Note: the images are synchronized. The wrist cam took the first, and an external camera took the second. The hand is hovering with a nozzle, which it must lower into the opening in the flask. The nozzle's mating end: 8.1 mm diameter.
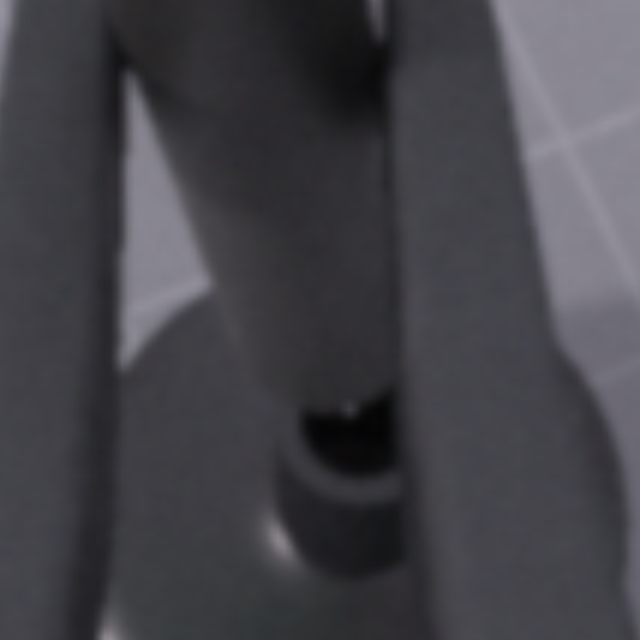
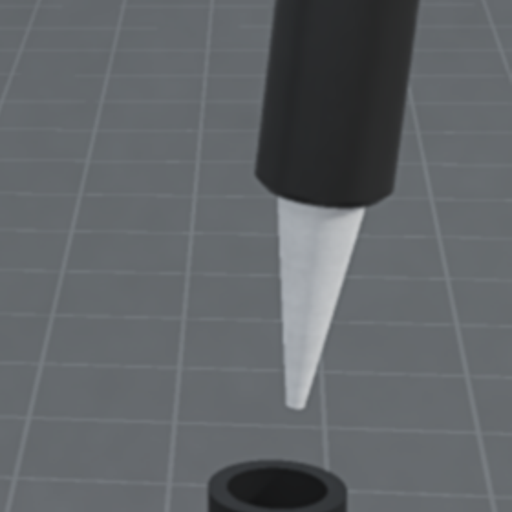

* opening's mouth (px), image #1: [361, 418]
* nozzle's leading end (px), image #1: [346, 398]
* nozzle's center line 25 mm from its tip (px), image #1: [322, 305]
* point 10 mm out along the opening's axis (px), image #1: [364, 376]
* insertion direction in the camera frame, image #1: [-0.01, 0.48, 0.88]
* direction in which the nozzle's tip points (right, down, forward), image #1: [0.07, 0.42, 0.91]
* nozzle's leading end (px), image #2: [295, 405]
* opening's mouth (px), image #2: [277, 488]
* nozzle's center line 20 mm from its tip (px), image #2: [321, 202]
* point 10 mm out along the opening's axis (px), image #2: [278, 390]
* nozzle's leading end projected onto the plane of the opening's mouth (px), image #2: [294, 486]
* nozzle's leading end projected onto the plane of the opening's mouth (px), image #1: [344, 432]
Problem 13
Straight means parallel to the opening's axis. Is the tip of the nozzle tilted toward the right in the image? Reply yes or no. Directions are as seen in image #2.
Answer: no
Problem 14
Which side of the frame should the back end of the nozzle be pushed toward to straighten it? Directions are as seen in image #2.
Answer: Left
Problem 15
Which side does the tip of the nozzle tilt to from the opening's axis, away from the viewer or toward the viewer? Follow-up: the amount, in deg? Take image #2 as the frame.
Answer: toward, 2°
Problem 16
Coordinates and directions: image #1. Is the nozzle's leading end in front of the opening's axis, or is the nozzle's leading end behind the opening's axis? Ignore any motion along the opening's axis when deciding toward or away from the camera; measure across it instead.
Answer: in front
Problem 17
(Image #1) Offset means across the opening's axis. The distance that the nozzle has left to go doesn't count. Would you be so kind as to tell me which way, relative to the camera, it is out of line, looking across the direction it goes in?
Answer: Toward the camera
